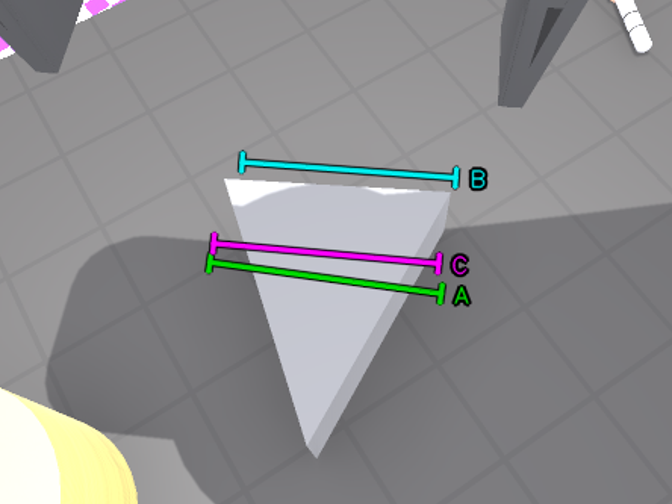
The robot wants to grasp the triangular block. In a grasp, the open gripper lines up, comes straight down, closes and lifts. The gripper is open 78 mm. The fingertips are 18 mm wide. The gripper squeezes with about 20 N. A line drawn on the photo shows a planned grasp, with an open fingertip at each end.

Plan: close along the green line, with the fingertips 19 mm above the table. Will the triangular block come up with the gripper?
Yes
